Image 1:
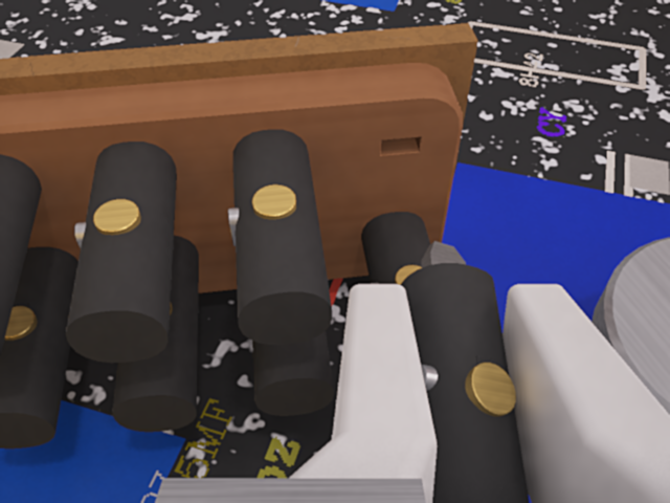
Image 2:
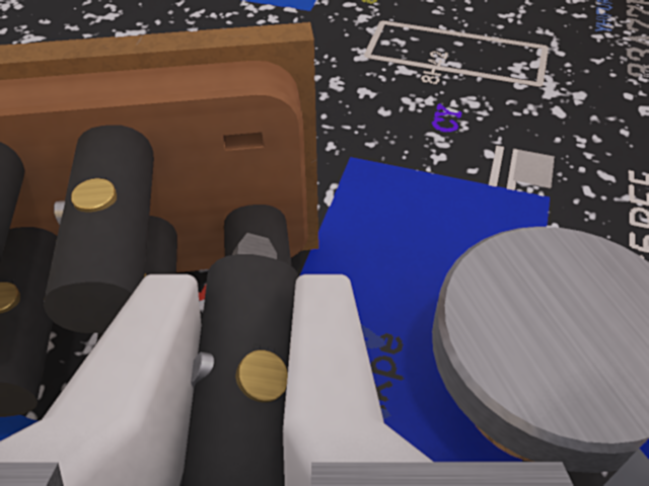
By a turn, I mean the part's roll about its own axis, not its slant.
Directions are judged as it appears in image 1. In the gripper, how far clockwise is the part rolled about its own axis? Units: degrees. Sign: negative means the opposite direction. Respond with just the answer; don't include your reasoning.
26
